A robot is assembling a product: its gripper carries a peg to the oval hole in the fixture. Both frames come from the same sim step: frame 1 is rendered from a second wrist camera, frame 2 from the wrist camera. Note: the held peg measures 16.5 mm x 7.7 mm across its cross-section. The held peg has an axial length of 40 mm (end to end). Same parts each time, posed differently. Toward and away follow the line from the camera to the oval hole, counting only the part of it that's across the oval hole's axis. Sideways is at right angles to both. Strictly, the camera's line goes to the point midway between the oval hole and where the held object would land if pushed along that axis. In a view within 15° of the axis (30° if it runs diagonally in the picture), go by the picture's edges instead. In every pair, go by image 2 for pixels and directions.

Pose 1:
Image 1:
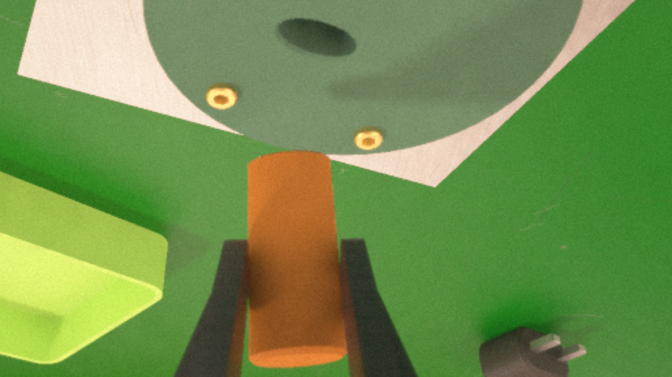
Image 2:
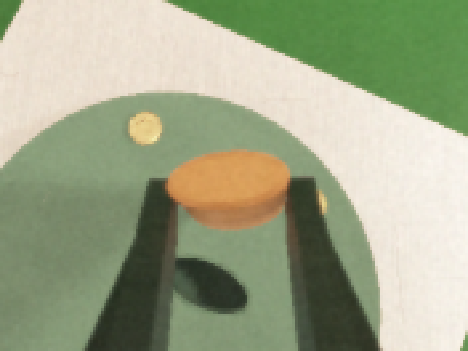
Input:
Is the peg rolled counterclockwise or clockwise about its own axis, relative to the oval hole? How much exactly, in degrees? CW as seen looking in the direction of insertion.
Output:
Counterclockwise, 31°
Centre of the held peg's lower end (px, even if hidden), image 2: (237, 207)

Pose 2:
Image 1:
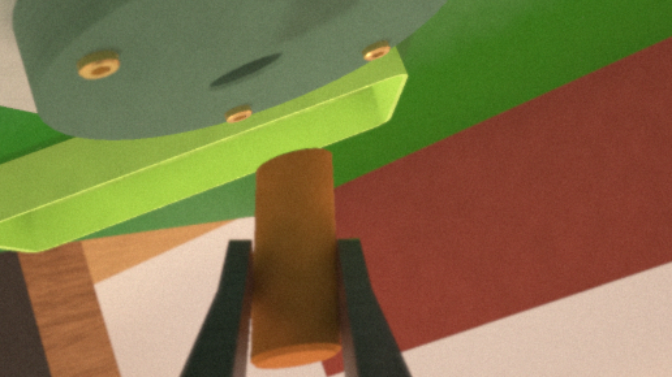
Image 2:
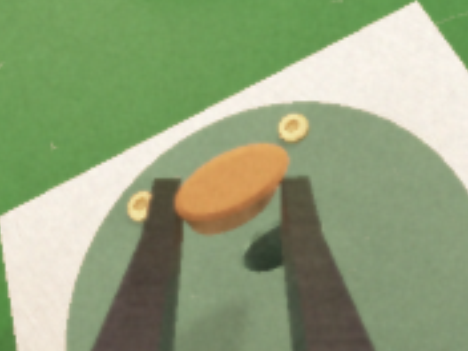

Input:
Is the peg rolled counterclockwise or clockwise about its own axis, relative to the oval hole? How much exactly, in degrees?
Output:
Counterclockwise, 4°
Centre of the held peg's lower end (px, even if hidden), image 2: (232, 205)

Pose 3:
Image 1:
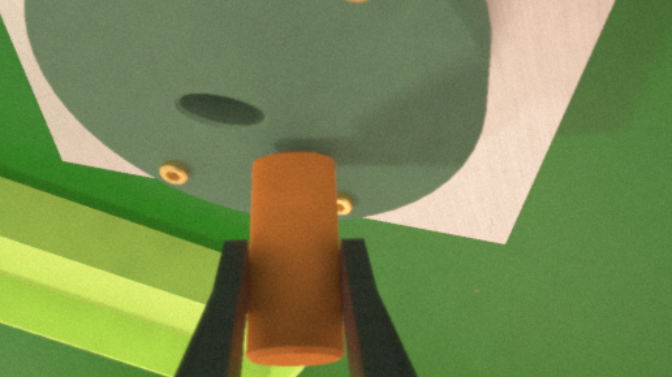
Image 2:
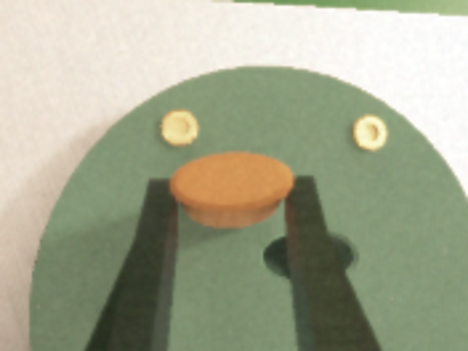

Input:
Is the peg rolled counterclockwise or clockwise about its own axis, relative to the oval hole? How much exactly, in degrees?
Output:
Counterclockwise, 2°
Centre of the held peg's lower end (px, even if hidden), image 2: (231, 205)

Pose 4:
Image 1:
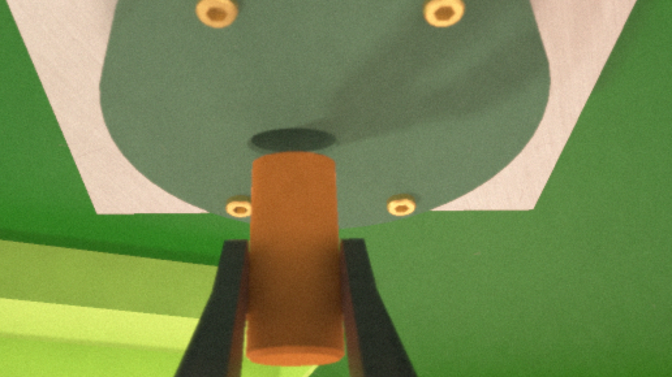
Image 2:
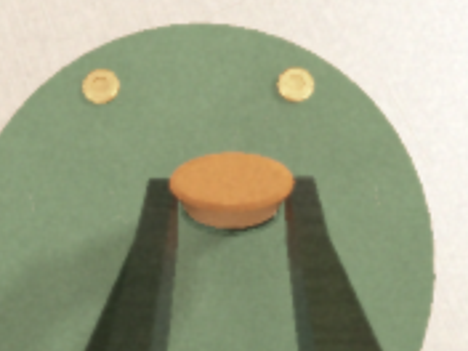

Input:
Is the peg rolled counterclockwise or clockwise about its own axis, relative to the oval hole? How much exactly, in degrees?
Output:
0°
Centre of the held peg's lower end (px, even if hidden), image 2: (231, 205)

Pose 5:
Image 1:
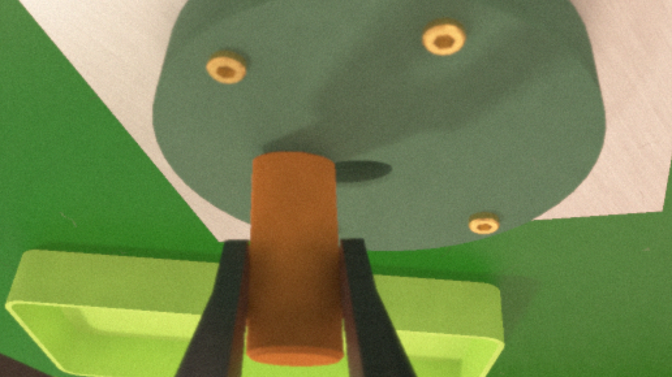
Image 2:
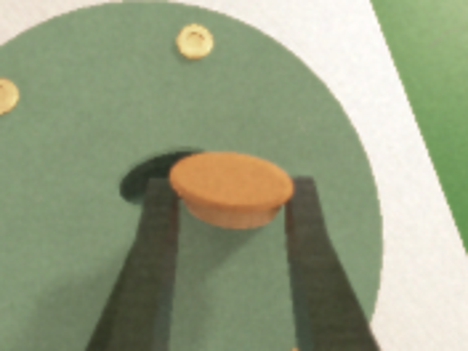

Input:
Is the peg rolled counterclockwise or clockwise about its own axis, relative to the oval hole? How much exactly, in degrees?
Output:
Clockwise, 25°
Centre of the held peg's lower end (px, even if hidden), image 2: (231, 205)

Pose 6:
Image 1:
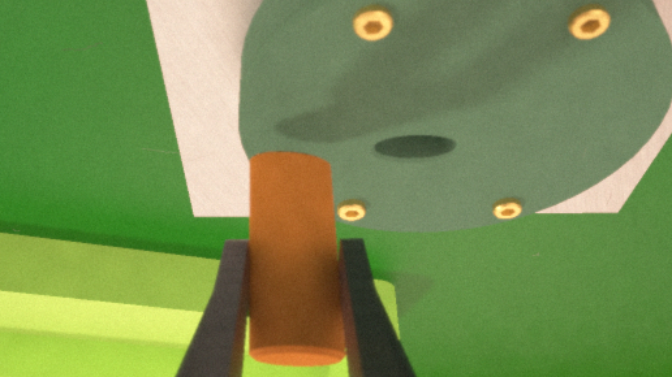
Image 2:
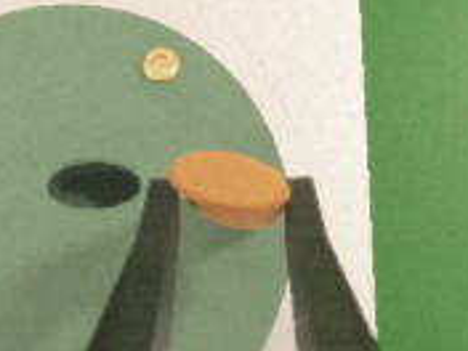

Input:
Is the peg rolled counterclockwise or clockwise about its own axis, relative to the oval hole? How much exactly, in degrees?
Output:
Clockwise, 13°
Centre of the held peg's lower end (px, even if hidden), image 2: (235, 205)
